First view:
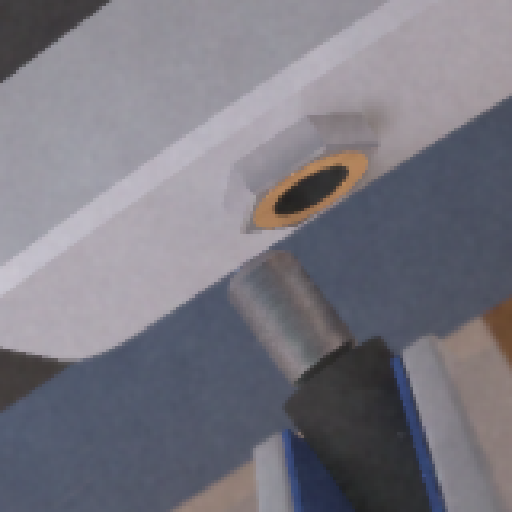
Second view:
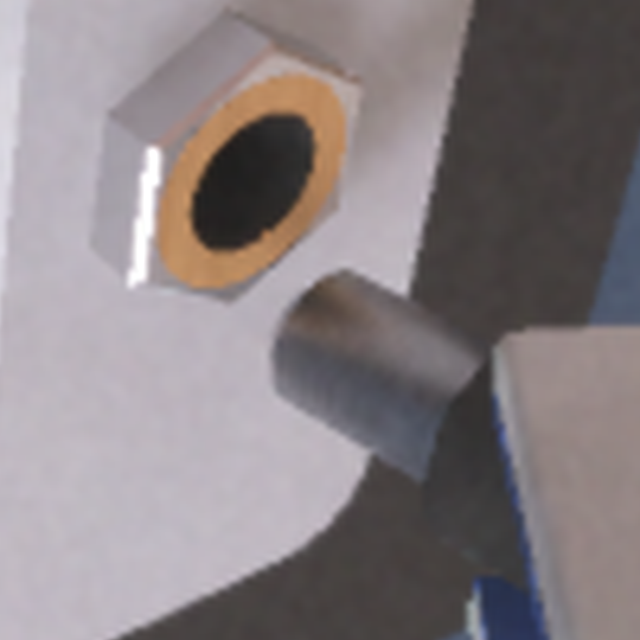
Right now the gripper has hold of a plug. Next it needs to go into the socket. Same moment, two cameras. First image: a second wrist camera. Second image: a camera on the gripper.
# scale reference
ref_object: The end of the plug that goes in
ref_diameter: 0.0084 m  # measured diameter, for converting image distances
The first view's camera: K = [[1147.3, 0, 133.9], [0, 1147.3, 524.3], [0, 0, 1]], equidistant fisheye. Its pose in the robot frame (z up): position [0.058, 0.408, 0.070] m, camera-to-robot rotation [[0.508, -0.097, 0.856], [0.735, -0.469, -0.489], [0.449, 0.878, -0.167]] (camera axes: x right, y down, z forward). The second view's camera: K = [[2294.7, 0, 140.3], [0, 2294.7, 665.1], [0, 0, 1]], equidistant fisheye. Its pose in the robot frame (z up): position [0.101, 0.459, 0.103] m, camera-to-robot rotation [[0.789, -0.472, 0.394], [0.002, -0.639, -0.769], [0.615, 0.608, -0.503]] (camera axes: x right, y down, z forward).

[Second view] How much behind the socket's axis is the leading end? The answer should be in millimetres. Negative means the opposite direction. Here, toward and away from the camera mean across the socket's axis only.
9.6
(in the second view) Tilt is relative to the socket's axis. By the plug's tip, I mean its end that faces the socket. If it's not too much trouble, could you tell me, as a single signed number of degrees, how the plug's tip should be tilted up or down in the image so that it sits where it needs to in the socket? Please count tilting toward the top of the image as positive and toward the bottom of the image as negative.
+8°
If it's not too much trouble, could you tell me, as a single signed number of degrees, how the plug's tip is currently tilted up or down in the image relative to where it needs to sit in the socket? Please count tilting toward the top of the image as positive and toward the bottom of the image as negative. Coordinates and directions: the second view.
-8°
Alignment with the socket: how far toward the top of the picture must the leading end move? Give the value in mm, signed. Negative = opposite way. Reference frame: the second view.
4.6
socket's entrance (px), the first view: (310, 190)
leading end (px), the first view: (253, 266)
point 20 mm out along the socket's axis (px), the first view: (410, 357)
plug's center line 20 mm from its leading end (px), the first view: (365, 419)
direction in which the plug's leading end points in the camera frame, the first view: [-0.57, -0.82, 0.10]
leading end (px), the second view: (305, 328)
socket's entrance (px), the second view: (253, 182)
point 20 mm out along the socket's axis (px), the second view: (514, 385)
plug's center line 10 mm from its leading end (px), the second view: (440, 404)
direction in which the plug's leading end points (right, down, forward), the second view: [-0.70, -0.49, 0.52]
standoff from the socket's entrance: 2.2 mm
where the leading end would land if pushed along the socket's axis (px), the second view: (280, 307)
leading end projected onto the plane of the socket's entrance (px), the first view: (243, 249)
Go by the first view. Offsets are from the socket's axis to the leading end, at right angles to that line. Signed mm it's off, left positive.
9.2 mm
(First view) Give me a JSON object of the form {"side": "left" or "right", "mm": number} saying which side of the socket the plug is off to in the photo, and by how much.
{"side": "left", "mm": 9.2}
